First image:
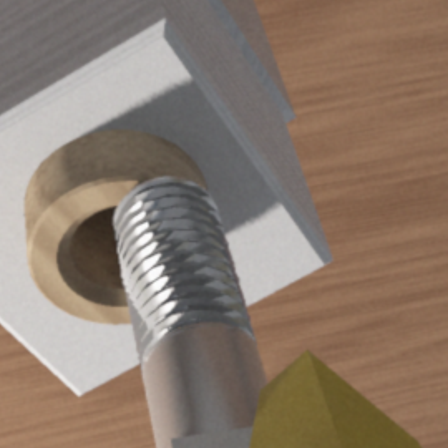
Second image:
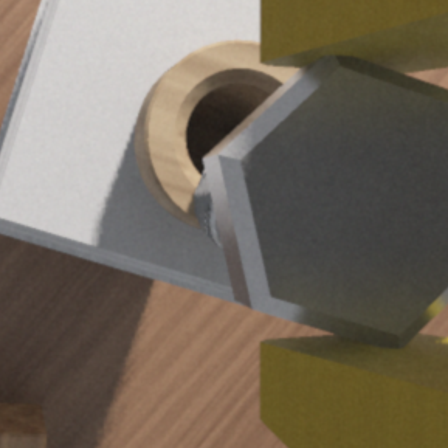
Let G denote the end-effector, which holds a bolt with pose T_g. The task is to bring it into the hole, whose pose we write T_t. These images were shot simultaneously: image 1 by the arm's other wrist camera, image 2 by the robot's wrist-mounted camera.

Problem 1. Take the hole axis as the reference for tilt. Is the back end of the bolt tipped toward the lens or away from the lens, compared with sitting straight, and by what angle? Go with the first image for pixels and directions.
Away from the lens, 2°
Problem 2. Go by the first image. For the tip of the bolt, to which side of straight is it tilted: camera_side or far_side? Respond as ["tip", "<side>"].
["tip", "camera_side"]
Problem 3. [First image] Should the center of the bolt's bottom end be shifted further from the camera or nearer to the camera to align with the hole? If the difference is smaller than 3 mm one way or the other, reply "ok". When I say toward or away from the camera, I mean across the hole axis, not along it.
Further
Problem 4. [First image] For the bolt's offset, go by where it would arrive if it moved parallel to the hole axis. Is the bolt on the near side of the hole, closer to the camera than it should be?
Yes
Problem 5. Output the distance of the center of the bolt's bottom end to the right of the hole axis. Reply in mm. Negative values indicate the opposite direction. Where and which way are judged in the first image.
5
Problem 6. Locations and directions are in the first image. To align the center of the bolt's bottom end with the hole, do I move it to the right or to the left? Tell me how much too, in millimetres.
5 mm left
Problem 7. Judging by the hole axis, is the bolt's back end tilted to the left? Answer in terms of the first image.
No
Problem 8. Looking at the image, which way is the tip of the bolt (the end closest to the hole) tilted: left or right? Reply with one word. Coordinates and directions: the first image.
left
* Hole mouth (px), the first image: (125, 256)
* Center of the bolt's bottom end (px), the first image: (165, 216)
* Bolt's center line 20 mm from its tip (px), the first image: (195, 341)
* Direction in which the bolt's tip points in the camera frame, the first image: [-0.24, -0.69, 0.68]
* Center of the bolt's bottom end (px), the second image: (245, 201)
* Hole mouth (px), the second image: (242, 136)
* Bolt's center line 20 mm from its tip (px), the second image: (283, 201)
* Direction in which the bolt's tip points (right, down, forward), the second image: [-0.17, 0.00, 0.99]
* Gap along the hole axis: 0 mm
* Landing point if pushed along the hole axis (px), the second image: (244, 201)
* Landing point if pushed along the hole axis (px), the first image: (164, 214)
